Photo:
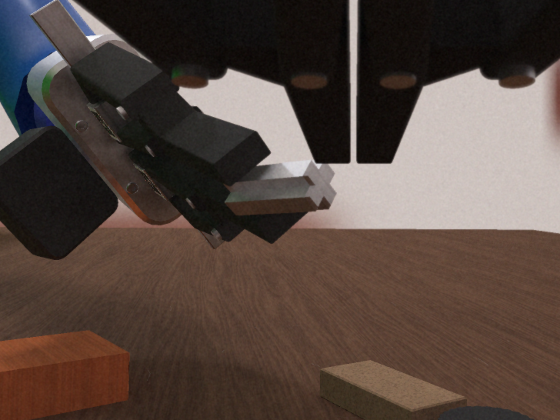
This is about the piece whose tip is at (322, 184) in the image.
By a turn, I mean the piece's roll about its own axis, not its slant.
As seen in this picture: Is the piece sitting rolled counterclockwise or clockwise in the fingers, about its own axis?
Counterclockwise
